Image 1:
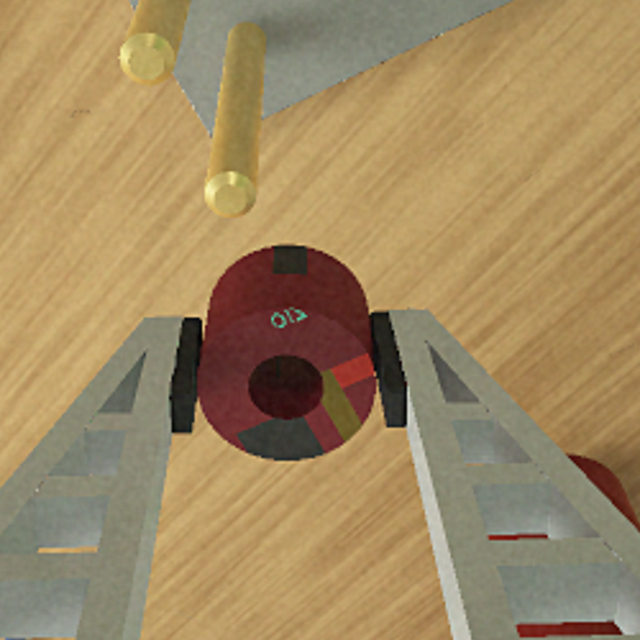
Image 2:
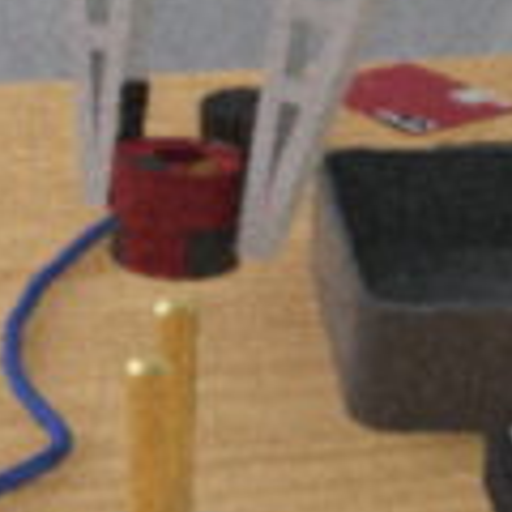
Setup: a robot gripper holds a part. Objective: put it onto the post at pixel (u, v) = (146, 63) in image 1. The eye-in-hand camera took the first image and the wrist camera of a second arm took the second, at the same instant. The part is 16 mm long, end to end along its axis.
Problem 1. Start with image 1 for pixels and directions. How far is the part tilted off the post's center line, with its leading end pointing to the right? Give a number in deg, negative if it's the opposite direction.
1
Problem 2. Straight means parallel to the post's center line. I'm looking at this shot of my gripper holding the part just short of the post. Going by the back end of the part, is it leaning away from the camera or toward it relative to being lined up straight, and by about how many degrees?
Toward the camera, 5°
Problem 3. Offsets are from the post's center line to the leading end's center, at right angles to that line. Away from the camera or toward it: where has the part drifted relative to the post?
Away from it
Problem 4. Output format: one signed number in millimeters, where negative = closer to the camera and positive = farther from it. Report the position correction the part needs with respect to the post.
-21.2
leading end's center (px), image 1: x=288, y=316
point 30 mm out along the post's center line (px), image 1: x=113, y=169
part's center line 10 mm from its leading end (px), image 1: x=287, y=359
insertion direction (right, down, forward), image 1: [0.01, -0.52, 0.86]
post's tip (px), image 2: x=176, y=300
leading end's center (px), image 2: x=175, y=259
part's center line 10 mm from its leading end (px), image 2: x=179, y=194
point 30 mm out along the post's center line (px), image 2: x=179, y=133
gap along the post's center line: 21.3 mm
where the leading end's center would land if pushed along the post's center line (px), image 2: x=173, y=385
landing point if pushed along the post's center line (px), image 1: x=289, y=229
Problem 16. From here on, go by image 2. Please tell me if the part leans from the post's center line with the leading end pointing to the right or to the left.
left
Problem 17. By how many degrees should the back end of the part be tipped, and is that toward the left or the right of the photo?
3°, toward the left.
